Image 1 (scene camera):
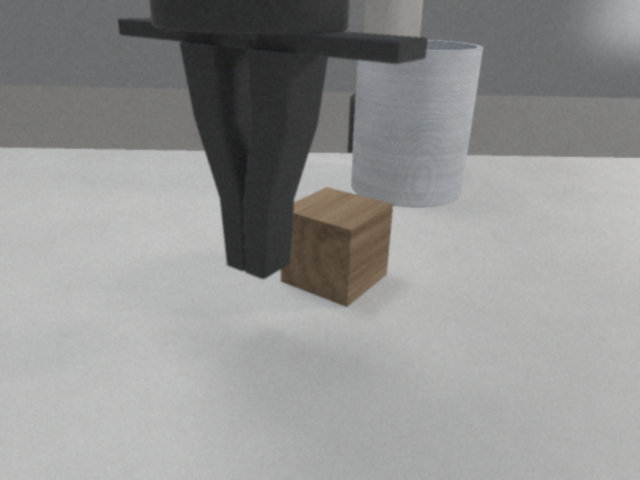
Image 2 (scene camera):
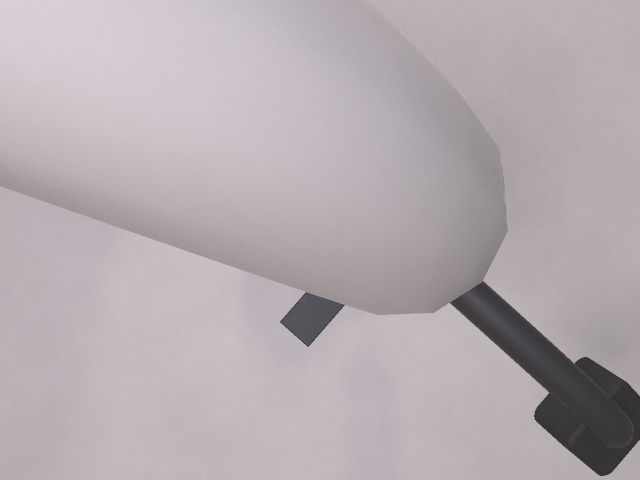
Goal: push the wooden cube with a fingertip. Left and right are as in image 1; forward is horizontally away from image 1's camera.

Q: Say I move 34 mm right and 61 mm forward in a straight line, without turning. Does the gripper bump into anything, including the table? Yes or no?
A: Yes
